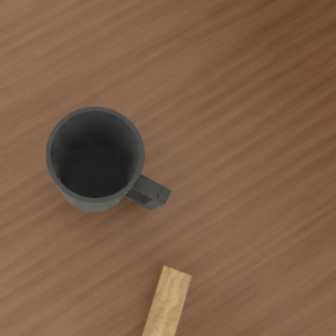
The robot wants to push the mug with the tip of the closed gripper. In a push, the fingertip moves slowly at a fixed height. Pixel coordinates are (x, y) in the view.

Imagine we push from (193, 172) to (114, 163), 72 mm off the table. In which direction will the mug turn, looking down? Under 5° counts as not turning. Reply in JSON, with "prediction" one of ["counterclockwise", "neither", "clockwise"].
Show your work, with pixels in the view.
In the view, it goes mostly left.
The center of mass is at (100, 171). Projected to the push's height, it's at (101, 164).
The push's line passes through the center of mass.
Pushing left, through the center of mass, slides it with almost no turn.
Answer: {"prediction": "neither"}
